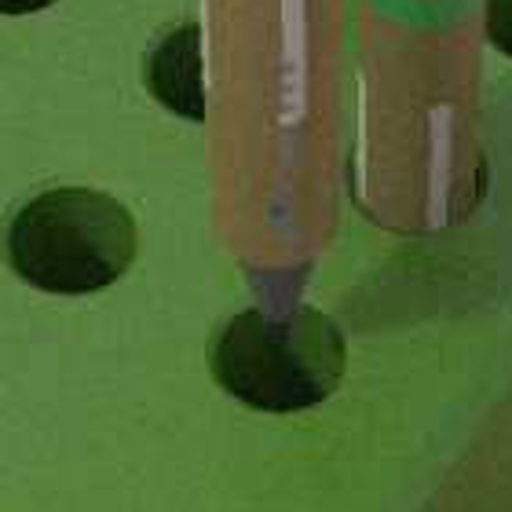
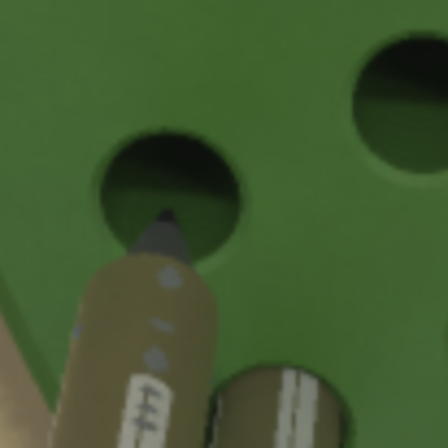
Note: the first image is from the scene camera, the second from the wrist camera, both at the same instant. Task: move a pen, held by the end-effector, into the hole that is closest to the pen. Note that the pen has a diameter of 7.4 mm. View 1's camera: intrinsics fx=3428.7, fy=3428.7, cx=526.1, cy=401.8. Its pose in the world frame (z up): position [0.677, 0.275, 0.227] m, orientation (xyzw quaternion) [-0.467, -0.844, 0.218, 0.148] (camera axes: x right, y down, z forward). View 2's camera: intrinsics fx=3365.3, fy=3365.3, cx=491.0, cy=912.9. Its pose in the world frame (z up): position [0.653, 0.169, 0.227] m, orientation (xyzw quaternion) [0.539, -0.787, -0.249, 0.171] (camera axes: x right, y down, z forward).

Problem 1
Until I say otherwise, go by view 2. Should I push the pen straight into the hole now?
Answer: Yes. It's lined up and straight, so slide it straight in.

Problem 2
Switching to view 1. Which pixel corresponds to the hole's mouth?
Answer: (281, 350)

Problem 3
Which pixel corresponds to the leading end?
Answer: (278, 336)

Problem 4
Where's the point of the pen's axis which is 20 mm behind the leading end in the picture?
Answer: (274, 144)

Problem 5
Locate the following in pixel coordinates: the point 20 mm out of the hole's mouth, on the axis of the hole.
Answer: (275, 163)

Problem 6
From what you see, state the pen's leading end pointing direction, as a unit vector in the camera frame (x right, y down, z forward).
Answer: [-0.05, 0.51, 0.86]

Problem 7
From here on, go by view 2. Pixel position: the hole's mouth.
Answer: (169, 204)

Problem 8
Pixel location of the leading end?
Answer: (167, 214)

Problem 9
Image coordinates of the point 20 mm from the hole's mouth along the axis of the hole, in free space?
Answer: (139, 361)

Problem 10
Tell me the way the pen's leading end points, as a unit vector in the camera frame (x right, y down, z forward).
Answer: [0.00, -0.58, 0.81]

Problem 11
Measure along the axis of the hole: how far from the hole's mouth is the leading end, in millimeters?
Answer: 1.7 mm

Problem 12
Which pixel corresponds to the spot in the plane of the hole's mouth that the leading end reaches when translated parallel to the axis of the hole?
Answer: (170, 202)

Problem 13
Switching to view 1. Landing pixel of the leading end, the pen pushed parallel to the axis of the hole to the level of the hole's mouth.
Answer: (279, 351)
